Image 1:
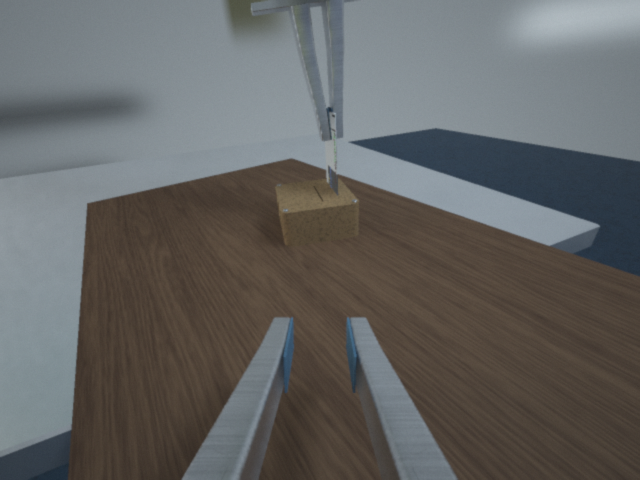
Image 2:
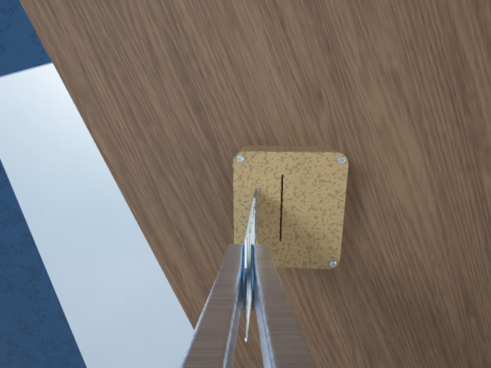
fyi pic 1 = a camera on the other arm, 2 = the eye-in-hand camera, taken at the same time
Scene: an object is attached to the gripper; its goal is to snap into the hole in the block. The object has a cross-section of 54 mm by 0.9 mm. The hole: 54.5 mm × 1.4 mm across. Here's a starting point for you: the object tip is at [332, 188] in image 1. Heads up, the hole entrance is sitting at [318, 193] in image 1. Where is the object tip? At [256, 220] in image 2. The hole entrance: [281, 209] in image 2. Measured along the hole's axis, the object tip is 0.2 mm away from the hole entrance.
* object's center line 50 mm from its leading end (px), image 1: [330, 145]
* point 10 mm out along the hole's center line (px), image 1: [317, 185]
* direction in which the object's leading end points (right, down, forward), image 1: [0.06, 0.87, 0.49]
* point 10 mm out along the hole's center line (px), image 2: [281, 213]
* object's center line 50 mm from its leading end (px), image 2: [251, 253]
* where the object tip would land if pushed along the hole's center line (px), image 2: [256, 220]
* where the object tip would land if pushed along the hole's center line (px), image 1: [332, 188]

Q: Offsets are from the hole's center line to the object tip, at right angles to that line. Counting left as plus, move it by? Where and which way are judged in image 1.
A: 17.1 mm

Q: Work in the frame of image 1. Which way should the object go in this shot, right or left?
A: It should go left.

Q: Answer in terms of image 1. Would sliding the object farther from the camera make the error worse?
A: Yes

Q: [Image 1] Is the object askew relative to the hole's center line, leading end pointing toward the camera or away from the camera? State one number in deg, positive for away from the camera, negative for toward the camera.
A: 0

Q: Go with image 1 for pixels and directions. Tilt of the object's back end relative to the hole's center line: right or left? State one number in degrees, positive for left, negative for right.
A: 0
